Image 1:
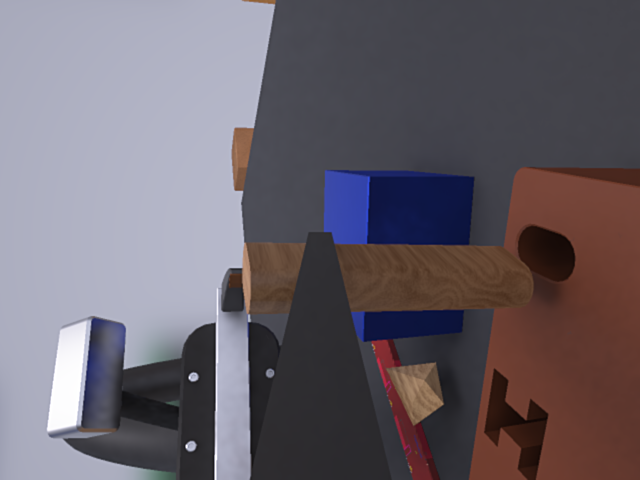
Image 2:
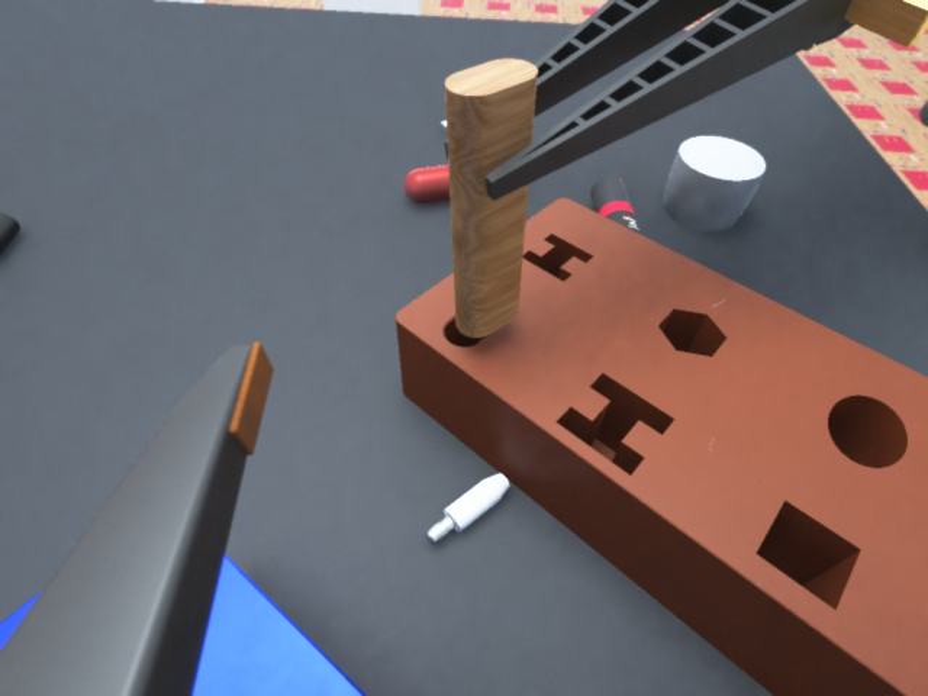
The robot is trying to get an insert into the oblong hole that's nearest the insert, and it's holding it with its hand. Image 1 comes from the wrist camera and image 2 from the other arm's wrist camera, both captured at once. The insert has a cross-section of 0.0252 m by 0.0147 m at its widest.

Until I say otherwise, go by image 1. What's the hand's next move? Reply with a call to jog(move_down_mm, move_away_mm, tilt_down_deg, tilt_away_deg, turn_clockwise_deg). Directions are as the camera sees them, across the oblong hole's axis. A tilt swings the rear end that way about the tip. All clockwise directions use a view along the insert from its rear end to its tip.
jog(-6.8, -4.0, 3, -1, -10)

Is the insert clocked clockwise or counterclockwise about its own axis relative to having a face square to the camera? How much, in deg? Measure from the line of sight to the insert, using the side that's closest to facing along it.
Clockwise, 29.9°
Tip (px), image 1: [507, 275]
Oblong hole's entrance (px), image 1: [542, 252]
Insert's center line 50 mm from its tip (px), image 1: [362, 276]
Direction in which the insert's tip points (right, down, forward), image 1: [0.97, 0.02, 0.25]
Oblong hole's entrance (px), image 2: [473, 323]
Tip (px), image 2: [487, 316]
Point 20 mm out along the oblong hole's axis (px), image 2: [475, 285]
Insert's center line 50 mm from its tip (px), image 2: [489, 197]
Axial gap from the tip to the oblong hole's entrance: 1.08 cm
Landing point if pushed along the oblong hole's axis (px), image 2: [485, 335]
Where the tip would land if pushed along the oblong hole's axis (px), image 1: [535, 274]

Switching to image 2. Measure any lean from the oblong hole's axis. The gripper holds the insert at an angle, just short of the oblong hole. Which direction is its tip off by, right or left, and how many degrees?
Right, 2.9 degrees

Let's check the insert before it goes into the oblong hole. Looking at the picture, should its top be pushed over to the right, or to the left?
Right

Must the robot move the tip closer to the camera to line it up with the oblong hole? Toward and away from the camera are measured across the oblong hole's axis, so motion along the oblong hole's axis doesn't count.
No
